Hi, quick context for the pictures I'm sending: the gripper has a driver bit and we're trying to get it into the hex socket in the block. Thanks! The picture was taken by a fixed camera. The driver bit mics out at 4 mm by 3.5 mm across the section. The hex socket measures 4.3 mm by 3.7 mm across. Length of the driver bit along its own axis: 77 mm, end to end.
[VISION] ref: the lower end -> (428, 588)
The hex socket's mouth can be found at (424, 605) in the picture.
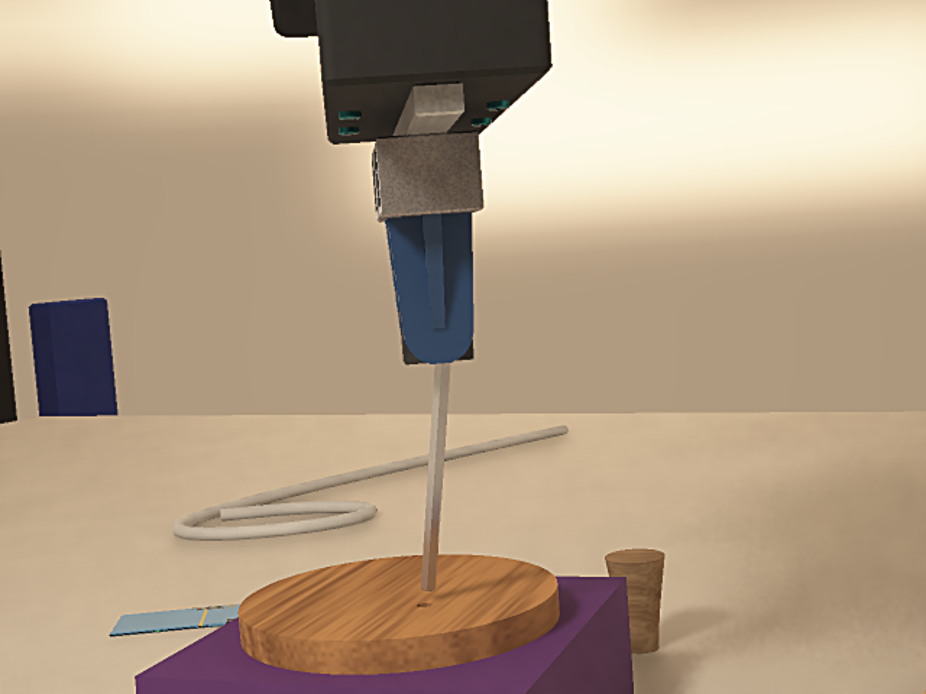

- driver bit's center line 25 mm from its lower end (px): (434, 498)
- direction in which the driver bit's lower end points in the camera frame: [-0.07, 0.94, 0.35]
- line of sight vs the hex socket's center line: 75°
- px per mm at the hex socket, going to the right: 4.1
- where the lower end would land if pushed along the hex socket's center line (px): (429, 601)
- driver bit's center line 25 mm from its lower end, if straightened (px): (420, 489)

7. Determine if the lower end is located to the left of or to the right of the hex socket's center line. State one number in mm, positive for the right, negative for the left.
1

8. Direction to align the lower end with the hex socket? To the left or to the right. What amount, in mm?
1 mm left

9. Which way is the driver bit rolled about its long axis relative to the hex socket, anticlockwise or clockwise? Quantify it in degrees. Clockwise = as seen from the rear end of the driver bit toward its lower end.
Can't tell exactly from this view: probably between 12° clockwise and 30° anticlockwise. A closer look or another angle would help.

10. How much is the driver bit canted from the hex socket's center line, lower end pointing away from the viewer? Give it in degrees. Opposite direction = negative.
17

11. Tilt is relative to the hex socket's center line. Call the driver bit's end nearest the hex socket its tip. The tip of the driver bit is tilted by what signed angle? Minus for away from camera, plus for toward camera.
-17°

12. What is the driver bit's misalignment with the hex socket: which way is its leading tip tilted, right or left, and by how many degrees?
Left, 7 degrees
